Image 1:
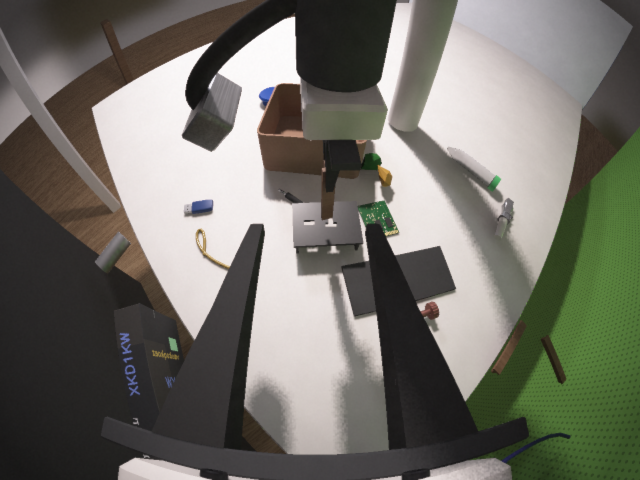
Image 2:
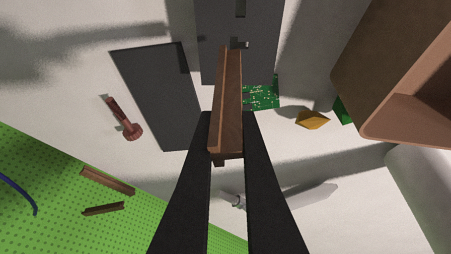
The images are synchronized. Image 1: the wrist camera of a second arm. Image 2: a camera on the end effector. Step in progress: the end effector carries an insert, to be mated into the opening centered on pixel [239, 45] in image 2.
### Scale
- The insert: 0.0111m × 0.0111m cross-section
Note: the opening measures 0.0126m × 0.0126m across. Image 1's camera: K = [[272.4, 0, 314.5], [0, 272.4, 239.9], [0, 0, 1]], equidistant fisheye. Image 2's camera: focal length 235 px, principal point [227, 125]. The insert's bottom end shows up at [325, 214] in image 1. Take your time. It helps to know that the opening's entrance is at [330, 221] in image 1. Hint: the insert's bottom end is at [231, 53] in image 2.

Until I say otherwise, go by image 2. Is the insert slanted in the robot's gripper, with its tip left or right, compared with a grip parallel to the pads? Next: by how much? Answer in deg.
right, 2°
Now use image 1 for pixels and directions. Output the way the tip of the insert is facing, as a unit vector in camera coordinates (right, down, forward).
[0.01, 0.42, 0.91]
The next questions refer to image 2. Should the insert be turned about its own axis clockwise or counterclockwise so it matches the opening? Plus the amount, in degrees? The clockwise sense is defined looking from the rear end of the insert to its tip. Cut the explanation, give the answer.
clockwise, 11°
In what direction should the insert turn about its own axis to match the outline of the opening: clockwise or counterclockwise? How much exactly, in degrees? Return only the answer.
clockwise, 11°
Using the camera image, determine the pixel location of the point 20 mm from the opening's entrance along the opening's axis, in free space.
[240, 61]
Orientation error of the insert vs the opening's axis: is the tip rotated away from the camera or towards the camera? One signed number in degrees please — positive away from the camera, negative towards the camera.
2
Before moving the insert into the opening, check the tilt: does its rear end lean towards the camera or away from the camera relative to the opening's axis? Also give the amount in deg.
towards, 2°
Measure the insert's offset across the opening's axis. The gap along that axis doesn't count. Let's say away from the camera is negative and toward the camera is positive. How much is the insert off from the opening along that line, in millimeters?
+8 mm
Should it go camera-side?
No.
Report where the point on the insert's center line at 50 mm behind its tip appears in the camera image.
[228, 107]
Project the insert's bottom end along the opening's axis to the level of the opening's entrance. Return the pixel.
[230, 34]
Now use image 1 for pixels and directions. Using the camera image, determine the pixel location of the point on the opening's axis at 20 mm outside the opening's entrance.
[332, 211]
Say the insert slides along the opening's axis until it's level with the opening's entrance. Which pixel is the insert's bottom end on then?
[324, 226]
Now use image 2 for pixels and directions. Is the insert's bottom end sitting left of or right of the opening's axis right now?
left
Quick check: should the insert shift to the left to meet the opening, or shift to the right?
It should shift to the right.
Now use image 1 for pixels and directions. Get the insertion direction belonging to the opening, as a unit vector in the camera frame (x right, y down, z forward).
[-0.02, 0.45, 0.89]
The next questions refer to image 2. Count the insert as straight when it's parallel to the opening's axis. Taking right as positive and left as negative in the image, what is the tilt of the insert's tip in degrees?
2°
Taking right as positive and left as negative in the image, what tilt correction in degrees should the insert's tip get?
-2°
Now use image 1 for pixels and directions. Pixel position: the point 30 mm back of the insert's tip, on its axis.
[326, 198]
